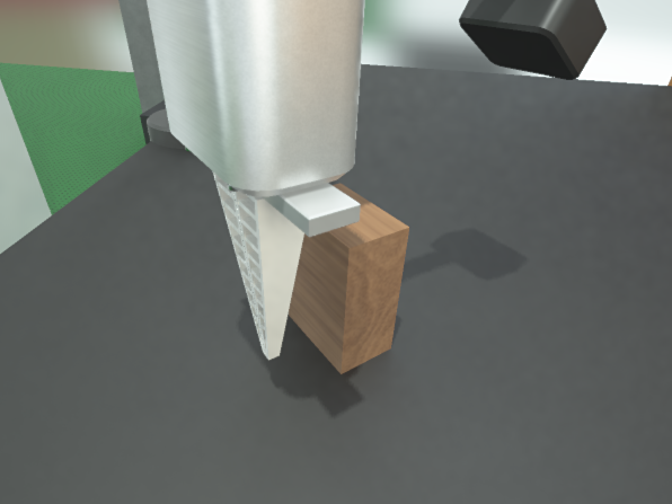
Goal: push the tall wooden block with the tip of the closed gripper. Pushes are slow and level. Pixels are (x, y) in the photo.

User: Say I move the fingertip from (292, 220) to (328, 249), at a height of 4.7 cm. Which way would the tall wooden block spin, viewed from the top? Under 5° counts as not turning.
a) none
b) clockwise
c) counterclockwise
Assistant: a

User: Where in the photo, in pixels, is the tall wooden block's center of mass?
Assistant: (340, 277)

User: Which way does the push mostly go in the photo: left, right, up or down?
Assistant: right
